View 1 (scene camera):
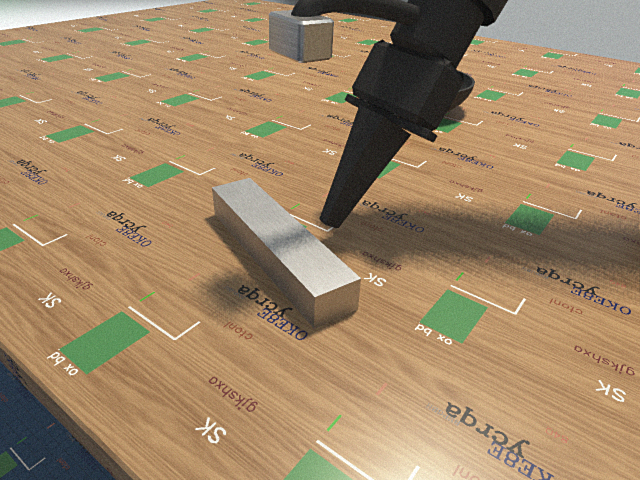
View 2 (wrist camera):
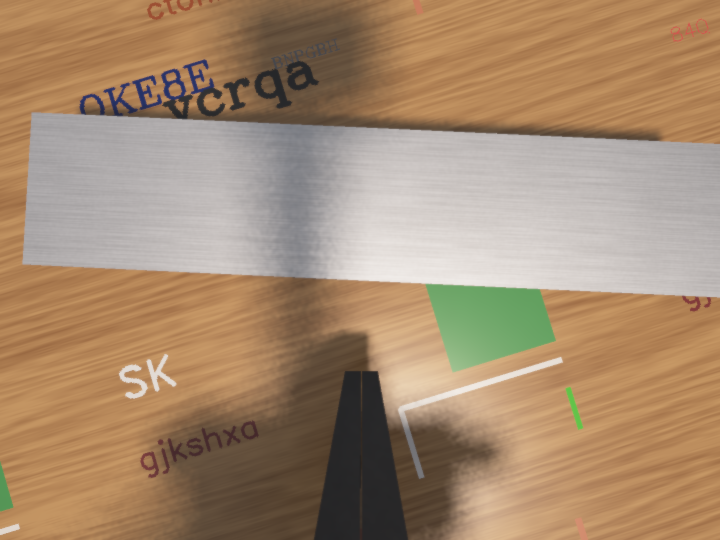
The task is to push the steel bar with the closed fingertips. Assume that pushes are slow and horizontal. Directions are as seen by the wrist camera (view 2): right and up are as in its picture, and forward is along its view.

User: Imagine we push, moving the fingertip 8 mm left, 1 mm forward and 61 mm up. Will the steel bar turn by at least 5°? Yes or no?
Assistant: Yes

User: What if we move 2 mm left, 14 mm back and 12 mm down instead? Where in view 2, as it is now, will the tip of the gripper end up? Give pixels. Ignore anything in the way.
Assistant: (354, 458)

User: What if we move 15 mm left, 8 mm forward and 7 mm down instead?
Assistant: (305, 409)
